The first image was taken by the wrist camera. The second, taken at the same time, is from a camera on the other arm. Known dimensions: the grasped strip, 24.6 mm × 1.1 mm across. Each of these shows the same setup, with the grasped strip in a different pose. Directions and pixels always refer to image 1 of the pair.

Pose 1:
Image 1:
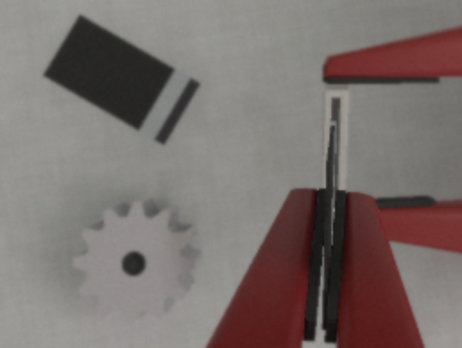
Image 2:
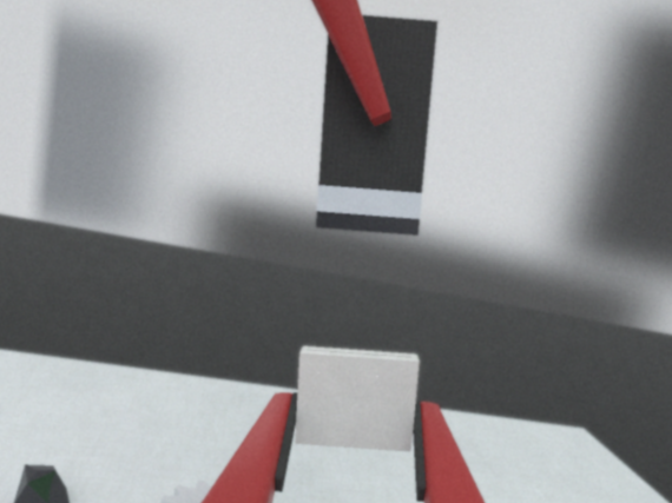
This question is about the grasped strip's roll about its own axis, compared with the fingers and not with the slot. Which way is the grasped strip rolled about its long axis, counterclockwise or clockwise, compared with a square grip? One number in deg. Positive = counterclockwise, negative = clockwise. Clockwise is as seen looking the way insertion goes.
+3

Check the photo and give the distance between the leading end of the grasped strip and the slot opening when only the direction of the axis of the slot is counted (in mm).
30 mm

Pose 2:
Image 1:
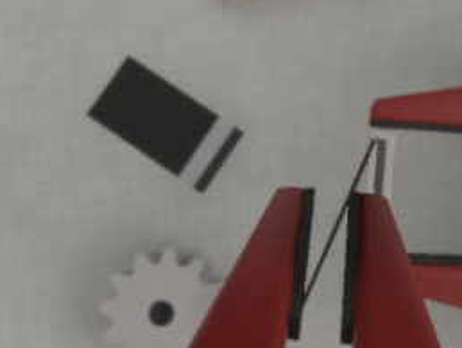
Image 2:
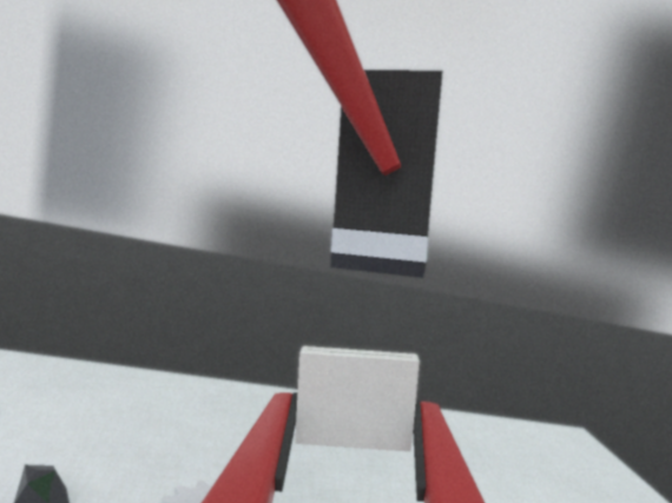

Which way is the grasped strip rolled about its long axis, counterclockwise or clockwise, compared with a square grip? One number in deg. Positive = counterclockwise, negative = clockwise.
-19

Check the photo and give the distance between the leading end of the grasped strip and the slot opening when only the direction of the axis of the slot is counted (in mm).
20 mm

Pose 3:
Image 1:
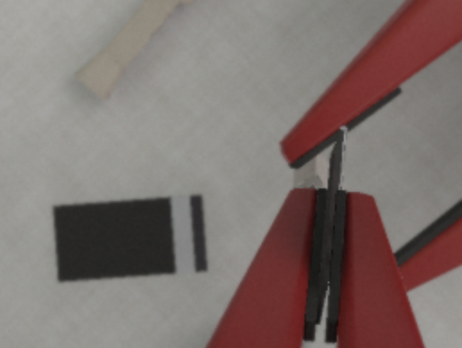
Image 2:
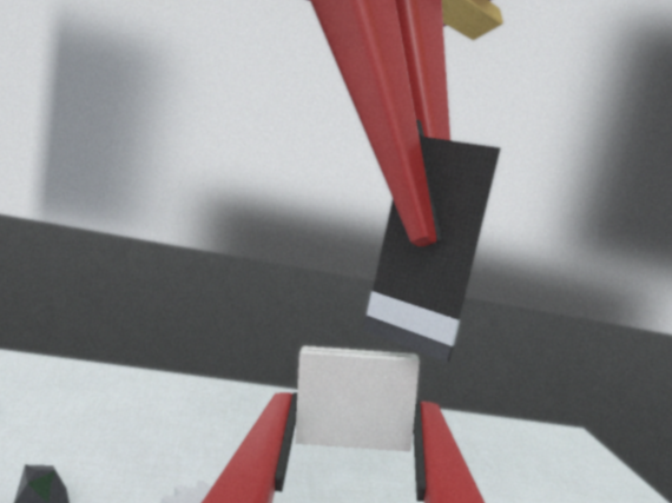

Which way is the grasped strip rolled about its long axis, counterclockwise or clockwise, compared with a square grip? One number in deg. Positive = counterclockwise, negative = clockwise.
0

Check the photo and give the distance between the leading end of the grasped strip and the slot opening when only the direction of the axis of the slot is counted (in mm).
4 mm
